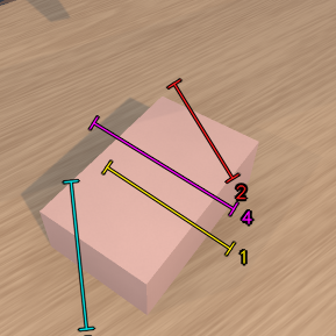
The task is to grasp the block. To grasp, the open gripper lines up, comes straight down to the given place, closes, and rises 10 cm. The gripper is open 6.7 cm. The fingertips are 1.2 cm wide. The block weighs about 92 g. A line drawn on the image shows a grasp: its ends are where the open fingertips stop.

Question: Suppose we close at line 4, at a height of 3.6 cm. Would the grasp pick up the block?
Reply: No.
